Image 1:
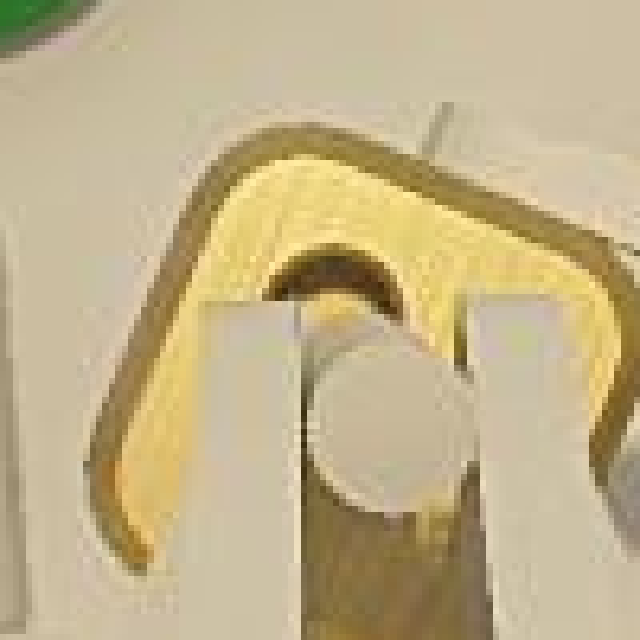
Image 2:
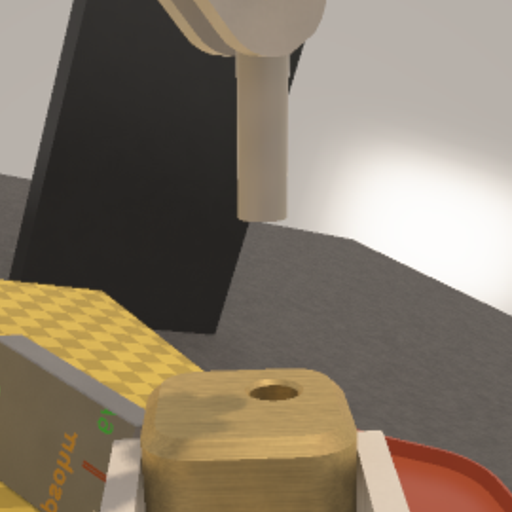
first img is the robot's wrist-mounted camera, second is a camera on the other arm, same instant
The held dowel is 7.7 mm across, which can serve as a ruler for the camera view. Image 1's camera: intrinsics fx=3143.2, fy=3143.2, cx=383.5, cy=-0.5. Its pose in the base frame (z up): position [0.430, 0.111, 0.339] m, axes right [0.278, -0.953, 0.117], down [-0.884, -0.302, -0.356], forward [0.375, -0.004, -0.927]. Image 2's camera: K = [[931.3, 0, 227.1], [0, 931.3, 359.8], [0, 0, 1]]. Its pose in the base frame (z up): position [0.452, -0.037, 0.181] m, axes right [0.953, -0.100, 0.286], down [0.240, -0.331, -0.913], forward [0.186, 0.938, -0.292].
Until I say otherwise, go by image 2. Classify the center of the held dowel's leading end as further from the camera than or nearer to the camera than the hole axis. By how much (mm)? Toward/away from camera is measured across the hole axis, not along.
2.0 mm nearer

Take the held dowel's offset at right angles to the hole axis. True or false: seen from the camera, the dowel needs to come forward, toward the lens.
False

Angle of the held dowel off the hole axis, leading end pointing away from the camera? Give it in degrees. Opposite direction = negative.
1

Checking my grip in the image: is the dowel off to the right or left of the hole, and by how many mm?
Left, 1.3 mm

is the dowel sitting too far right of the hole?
no
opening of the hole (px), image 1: (333, 318)
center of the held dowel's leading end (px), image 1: (357, 376)
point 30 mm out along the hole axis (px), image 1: (336, 341)
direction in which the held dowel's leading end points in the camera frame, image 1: [-0.04, 0.07, 1.00]
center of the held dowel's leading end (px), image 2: (262, 217)
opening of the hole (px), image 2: (274, 389)
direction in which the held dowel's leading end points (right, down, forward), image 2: [0.01, 0.94, 0.35]
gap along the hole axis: 29.6 mm
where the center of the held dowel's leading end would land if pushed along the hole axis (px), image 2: (266, 394)
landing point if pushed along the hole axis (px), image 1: (351, 348)

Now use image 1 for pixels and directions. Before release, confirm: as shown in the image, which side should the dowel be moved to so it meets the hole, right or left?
Left

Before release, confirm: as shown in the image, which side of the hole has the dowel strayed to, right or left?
Right
